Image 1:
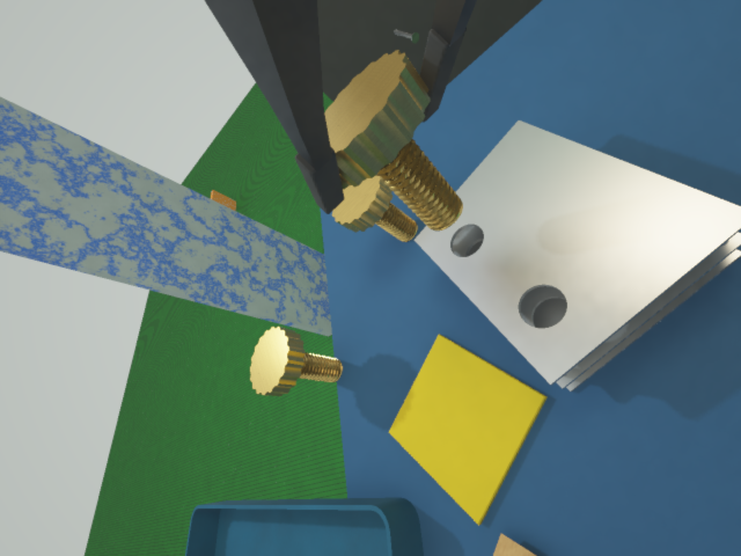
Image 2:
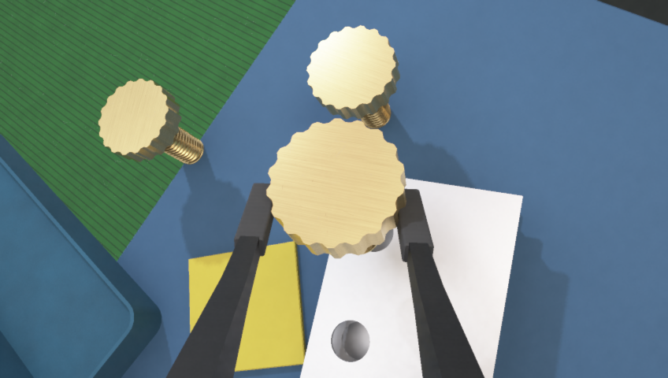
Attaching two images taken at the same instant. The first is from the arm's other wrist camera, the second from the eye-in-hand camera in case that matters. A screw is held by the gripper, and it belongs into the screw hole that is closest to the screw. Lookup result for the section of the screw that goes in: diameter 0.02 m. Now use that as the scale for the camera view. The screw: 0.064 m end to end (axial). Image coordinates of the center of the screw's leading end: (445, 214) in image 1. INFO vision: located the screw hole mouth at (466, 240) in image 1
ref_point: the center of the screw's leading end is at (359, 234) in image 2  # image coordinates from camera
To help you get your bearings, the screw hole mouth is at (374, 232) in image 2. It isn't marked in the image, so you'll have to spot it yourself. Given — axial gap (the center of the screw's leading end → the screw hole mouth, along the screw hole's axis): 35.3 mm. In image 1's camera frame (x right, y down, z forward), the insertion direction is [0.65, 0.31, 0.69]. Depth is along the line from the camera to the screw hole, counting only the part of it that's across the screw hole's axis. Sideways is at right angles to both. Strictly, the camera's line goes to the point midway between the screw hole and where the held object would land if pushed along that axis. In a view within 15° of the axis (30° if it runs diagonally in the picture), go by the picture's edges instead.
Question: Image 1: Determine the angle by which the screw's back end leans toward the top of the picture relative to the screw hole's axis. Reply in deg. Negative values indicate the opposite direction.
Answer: 5
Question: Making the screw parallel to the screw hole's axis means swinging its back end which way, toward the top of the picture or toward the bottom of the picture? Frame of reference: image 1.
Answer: Down
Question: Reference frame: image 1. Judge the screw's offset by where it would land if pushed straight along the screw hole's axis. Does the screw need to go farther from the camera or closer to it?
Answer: Farther from the camera, by 7 mm.
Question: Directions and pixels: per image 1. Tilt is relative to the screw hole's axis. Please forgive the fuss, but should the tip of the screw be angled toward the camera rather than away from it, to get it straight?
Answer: No
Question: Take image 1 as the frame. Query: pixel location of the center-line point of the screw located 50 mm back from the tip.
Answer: (377, 137)
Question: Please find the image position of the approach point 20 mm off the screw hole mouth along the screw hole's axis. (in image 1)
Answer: (449, 225)
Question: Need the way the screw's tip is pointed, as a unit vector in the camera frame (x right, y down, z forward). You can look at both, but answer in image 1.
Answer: [0.64, 0.45, 0.62]
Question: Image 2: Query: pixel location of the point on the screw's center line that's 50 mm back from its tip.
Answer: (341, 195)
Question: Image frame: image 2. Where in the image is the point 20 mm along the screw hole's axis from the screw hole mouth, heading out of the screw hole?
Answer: (365, 225)
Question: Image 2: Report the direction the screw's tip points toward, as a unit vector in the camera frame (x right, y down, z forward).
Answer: [0.18, 0.37, 0.91]
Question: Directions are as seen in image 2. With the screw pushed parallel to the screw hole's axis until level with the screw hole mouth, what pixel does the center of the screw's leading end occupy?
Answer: (375, 246)
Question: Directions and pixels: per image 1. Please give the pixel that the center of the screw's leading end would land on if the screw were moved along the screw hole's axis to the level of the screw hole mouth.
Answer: (477, 243)
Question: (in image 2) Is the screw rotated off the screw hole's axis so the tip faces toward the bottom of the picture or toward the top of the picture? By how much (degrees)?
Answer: Down, 6 deg
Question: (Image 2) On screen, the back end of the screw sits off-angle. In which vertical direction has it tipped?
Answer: Up
